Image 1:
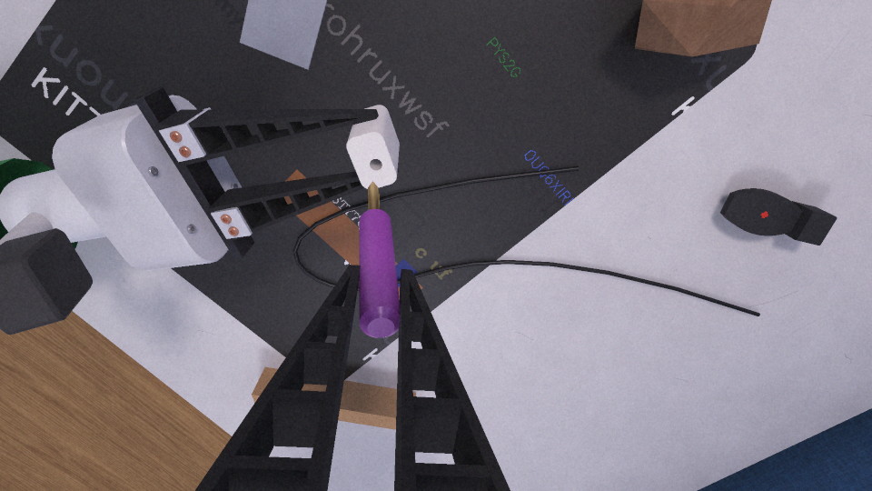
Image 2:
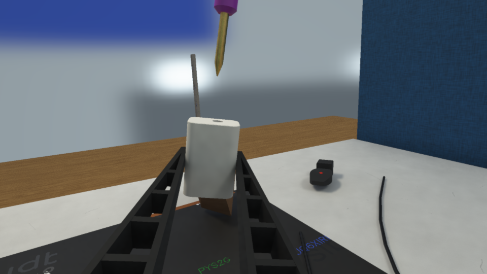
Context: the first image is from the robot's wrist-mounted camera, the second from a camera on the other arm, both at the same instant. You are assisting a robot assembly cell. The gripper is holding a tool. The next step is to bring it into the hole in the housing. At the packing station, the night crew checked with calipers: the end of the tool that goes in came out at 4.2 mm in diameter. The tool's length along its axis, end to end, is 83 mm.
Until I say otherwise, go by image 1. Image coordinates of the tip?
(372, 182)
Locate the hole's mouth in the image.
(375, 164)
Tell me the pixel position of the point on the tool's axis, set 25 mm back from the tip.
(374, 213)
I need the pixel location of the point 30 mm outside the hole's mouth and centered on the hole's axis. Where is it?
(370, 196)
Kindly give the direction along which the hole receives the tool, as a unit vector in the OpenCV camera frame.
[-0.03, -0.55, 0.84]
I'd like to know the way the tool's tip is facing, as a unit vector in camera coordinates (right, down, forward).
[-0.13, -0.55, 0.82]
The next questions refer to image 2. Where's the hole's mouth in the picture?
(217, 121)
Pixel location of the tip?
(217, 76)
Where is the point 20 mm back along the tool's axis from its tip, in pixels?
(222, 33)
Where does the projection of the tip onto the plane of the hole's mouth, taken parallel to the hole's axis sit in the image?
(213, 120)
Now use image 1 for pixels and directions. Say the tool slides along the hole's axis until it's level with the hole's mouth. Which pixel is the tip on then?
(376, 159)
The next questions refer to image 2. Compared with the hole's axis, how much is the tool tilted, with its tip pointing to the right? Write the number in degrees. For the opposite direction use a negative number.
-2
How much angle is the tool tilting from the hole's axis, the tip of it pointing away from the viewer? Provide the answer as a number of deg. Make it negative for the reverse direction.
-5
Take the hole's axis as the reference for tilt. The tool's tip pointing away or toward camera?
toward
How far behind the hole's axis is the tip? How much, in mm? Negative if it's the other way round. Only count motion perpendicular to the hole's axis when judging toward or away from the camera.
1.1
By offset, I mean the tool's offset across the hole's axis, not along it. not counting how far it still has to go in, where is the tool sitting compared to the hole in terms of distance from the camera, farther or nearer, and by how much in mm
farther, 1.1 mm
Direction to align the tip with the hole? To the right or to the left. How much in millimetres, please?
Right, 2.1 mm
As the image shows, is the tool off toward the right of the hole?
No
